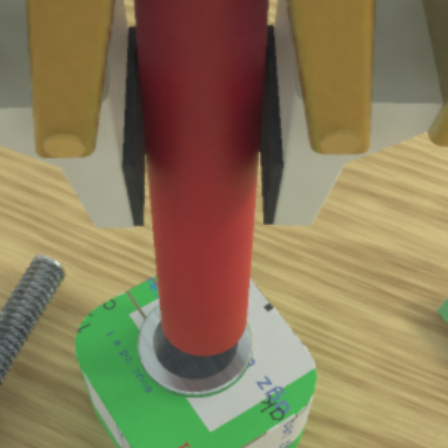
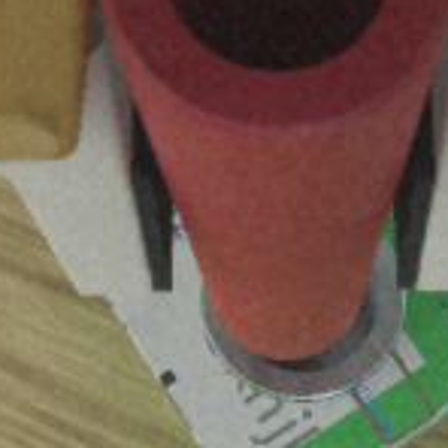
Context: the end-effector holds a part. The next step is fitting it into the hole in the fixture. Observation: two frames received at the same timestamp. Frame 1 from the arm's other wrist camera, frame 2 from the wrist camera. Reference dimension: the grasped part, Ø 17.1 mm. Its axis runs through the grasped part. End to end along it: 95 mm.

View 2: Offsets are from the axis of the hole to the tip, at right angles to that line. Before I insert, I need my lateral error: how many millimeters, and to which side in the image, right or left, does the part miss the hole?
1.9 mm, left

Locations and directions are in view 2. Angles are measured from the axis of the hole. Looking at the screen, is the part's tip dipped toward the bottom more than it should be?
No

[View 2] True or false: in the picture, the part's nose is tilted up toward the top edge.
True

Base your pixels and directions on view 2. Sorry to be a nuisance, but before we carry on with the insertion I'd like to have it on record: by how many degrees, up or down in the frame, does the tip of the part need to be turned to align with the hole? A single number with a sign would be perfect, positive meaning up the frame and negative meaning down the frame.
-2°
